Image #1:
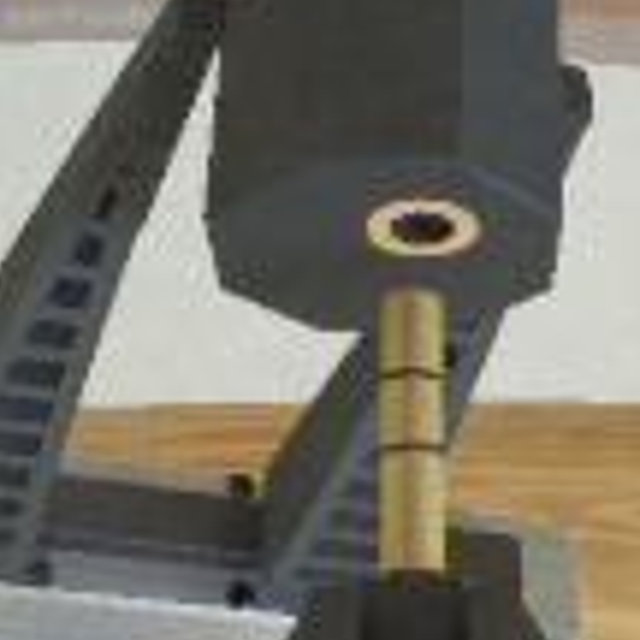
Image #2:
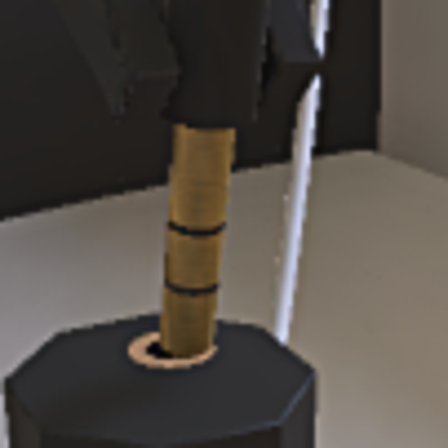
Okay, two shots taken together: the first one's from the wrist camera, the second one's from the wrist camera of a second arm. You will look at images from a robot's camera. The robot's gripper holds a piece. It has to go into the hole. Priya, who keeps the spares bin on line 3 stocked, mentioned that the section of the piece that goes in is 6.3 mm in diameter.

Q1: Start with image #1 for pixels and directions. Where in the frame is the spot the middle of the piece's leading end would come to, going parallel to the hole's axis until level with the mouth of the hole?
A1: x=410, y=264
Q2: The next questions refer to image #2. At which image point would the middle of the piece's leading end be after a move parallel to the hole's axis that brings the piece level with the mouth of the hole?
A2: x=185, y=373
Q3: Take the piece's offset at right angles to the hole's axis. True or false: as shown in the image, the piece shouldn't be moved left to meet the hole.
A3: False
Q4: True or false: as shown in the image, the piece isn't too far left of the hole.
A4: True
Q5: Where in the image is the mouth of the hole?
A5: x=171, y=349
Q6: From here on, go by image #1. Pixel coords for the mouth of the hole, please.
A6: x=422, y=228
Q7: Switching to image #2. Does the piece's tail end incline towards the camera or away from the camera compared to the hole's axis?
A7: Towards
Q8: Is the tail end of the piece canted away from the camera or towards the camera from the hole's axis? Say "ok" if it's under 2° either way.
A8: Towards
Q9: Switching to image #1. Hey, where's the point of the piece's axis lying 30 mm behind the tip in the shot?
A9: x=412, y=584
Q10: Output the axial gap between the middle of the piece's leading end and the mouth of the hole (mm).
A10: 3.3 mm
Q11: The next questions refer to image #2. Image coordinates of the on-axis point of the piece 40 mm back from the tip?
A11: x=215, y=23
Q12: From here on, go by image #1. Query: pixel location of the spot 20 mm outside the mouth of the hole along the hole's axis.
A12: x=418, y=412
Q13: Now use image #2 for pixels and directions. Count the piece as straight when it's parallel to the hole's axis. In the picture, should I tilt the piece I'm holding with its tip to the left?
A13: No
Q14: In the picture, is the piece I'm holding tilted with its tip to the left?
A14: Yes
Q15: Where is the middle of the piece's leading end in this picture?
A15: x=185, y=348
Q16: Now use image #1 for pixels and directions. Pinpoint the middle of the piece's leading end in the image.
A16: x=409, y=292
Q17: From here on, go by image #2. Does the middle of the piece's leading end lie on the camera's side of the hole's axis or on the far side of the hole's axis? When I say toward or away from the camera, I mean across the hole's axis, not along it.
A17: Camera's side
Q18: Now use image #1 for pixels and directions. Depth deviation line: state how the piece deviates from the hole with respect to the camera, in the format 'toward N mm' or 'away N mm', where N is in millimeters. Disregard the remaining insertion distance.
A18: away 7.3 mm
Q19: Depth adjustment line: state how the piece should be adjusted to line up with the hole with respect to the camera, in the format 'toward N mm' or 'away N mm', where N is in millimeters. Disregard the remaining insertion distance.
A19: toward 7.3 mm
